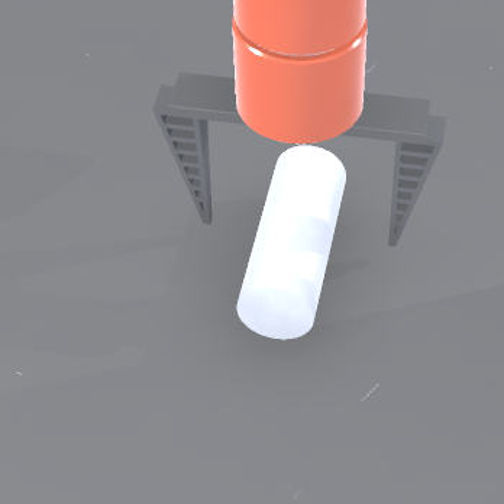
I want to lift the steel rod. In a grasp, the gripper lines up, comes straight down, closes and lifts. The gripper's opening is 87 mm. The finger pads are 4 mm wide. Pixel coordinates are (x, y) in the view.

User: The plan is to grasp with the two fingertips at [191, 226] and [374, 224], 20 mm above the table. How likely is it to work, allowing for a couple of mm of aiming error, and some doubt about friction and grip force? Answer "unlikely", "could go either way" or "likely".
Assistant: could go either way
